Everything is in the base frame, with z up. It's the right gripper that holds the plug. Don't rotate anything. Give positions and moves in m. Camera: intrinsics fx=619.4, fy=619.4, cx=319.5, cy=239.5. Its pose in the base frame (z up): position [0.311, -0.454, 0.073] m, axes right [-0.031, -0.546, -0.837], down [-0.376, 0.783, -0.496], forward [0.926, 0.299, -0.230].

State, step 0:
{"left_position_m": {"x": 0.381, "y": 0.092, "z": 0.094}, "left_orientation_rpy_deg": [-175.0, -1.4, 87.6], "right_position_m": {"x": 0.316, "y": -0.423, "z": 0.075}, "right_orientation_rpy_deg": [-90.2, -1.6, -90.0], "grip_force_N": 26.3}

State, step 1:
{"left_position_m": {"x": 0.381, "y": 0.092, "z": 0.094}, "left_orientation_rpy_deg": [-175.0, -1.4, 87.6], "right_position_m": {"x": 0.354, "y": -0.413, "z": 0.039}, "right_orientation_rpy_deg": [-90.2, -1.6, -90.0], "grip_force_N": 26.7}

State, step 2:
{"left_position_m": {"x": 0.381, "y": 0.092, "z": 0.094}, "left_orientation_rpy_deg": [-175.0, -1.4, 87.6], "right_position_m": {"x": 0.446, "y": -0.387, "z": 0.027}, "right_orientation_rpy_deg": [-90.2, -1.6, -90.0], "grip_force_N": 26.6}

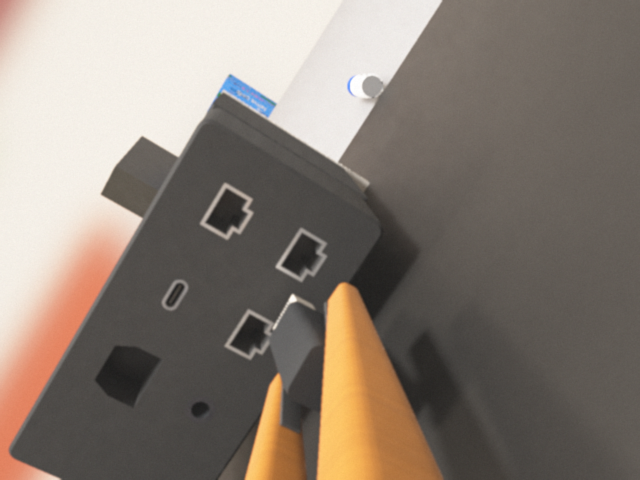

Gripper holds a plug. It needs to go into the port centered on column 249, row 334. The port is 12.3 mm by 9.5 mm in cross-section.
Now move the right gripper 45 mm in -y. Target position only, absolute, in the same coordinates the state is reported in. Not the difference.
{"x": 0.446, "y": -0.432, "z": 0.027}

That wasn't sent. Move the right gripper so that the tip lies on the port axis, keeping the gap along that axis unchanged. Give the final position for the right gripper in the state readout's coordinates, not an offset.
{"x": 0.444, "y": -0.373, "z": 0.033}
